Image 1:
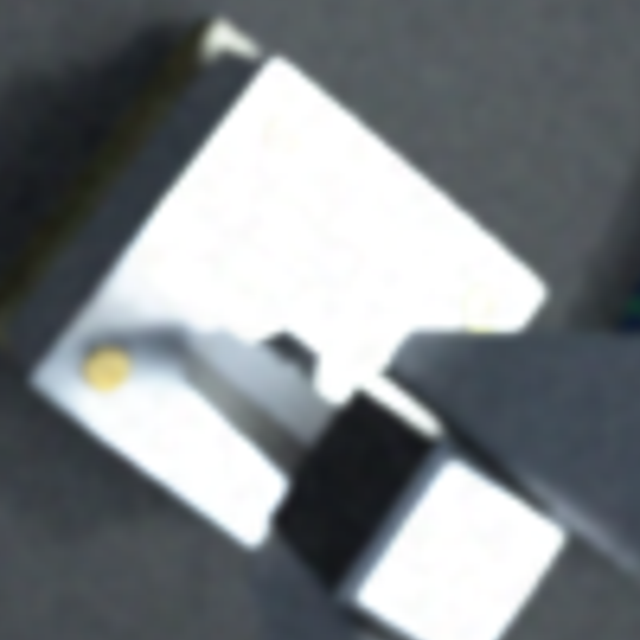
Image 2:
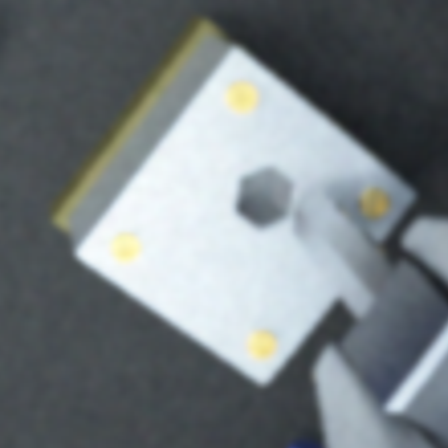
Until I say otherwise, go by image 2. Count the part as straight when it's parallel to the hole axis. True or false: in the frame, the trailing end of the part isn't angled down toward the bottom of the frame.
False
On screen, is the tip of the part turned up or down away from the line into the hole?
up
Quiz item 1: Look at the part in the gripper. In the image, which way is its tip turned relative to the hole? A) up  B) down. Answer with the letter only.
A
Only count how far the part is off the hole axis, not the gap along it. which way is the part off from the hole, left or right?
right
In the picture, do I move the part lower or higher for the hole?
Move it higher in the picture.
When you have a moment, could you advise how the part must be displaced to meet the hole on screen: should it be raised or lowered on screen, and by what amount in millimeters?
Raised, 2 mm
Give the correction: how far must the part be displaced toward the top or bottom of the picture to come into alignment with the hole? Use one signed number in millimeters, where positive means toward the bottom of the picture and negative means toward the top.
-2 mm
